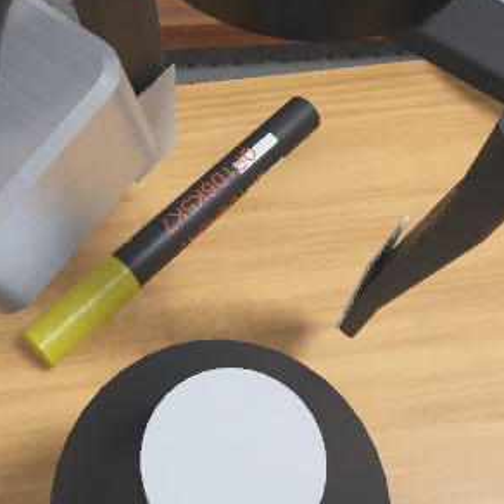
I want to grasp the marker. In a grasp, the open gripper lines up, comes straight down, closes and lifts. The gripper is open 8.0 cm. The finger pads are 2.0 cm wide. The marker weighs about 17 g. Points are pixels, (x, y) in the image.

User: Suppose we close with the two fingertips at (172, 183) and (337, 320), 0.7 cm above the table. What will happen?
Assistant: It's held firmly, and lifts cleanly.
